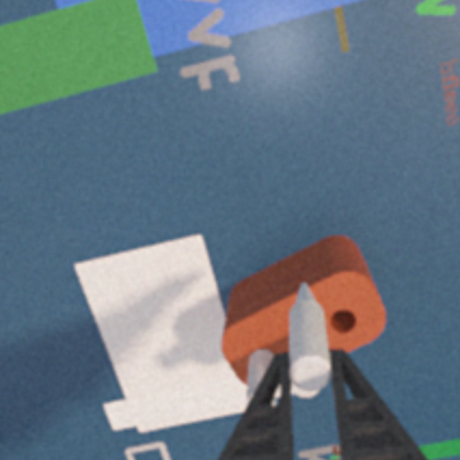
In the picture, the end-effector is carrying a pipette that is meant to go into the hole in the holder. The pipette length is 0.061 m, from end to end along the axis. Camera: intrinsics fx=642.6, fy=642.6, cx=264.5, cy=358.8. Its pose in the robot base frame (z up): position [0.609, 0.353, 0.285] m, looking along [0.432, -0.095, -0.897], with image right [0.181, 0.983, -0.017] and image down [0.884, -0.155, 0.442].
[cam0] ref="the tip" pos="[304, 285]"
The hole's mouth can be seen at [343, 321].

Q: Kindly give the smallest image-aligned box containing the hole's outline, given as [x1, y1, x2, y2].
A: [330, 309, 356, 333]
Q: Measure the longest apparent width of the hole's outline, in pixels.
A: 26 px
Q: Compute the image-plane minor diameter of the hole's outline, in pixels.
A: 24 px
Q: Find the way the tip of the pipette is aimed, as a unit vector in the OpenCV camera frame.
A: [0.02, -0.48, 0.88]
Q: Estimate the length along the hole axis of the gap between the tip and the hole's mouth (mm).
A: 27.4 mm
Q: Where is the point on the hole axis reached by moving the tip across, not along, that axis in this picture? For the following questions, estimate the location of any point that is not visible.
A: [350, 351]
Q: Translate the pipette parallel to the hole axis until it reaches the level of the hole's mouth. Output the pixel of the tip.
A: [301, 260]
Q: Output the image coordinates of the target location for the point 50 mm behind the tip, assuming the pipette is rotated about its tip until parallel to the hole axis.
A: [311, 348]
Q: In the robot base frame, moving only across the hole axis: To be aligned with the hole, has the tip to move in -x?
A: no
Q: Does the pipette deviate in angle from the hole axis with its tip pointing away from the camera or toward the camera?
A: toward
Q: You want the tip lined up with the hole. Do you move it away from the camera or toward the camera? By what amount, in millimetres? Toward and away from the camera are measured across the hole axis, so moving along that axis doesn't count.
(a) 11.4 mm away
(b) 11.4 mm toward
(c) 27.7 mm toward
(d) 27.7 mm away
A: d
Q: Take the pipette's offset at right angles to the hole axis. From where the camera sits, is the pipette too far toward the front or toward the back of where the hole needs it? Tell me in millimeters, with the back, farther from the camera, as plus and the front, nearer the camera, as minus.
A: -27.7 mm
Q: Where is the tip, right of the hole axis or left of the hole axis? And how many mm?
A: left, 11.5 mm
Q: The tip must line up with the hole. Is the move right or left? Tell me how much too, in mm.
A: right, 11.5 mm
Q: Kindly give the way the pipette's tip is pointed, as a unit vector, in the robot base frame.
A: [-0.04, 0.01, -1.00]
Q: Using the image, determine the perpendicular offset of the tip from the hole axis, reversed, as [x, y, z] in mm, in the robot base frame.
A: [27.4, 12.3, 0.0]
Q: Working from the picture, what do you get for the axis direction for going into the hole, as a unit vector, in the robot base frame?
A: [0.00, 0.00, -1.00]
